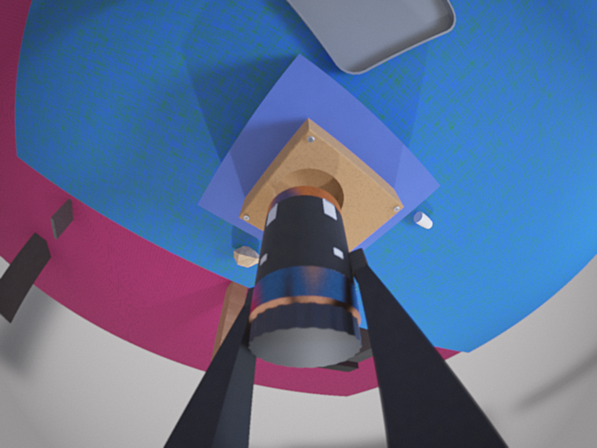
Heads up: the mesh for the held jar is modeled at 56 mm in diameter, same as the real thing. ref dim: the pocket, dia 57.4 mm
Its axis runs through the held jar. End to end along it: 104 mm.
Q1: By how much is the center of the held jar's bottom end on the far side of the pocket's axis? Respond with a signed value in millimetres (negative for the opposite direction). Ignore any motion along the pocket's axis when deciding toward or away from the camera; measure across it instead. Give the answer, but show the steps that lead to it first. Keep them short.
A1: Leading end at (304, 216), pocket at (308, 200)
Gap along the axis ≈ 16.7 mm
Pushed straight in, it lands at (303, 203)
Its miss has a component of 3.2 px further from the camera
Scale that way ≈ 1.03 px/mm
Offset = 3.2 / 1.03 = 3.1 mm
Final answer: +3.1
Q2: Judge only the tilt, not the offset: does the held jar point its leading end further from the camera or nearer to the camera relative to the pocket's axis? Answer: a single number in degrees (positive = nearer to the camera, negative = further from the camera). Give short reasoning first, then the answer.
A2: Leading end at (304, 216)
50 mm back along its center line: (304, 266)
If it were straight, that would be at (304, 266)
The difference has a component of 0.0 px nearer to the camera
At about 1.08 px/mm, that's 0.0 / 1.08 = 0.0 mm
Its rear end leans asin(0.0 / 50) = 0° that way
Final answer: 0
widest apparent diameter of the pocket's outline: 71 px
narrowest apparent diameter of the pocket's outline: 59 px
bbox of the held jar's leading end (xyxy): [269, 186, 338, 241]
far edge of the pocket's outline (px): (309, 227)
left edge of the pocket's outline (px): (273, 201)
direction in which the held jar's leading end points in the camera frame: [0.01, -0.63, 0.78]
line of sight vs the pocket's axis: 34°
